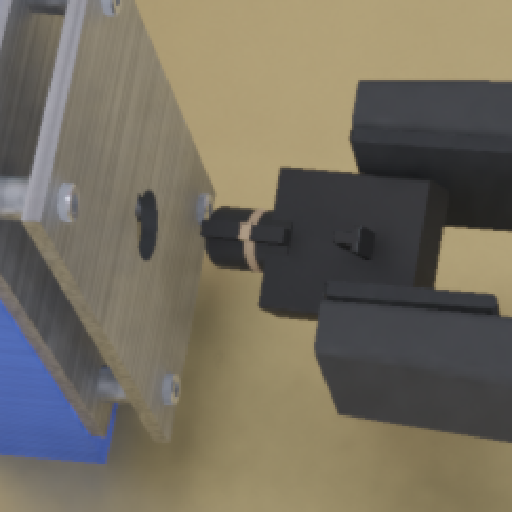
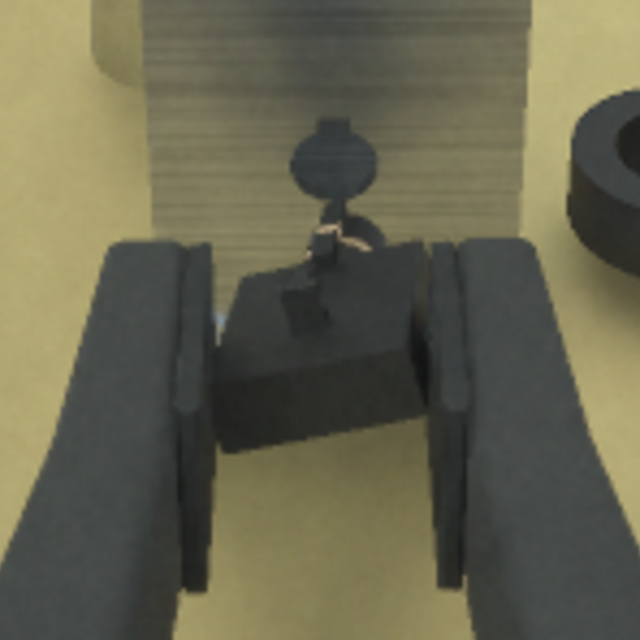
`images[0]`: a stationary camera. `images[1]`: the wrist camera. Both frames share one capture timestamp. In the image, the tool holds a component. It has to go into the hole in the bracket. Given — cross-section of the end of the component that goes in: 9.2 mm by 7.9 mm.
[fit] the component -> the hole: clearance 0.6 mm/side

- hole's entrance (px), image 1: (147, 225)
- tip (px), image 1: (219, 236)
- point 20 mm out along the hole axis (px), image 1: (303, 238)
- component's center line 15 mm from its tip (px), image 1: (326, 247)
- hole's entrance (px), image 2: (334, 166)
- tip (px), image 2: (349, 248)
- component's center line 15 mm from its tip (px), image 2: (331, 321)
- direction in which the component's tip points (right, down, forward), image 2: [0.10, -0.27, 0.96]
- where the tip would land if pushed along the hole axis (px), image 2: (347, 198)
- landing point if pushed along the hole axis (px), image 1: (157, 231)
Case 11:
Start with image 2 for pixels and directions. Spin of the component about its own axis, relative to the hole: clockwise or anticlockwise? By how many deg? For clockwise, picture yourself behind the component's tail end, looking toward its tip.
16° anticlockwise
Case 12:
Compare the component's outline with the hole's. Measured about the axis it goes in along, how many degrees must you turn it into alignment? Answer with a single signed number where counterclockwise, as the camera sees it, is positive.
-16 degrees
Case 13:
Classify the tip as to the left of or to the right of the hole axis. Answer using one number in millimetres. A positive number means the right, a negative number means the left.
1
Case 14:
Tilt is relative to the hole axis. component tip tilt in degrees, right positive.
7
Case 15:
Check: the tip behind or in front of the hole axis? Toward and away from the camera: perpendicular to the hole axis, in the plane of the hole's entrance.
behind
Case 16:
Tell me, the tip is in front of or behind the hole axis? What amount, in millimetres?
4 mm behind
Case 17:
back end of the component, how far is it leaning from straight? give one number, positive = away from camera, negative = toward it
-12°
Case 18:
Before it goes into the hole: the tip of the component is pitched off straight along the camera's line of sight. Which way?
Away from the lens
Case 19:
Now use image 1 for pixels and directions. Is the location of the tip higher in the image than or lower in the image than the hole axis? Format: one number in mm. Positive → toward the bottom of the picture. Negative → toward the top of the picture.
1
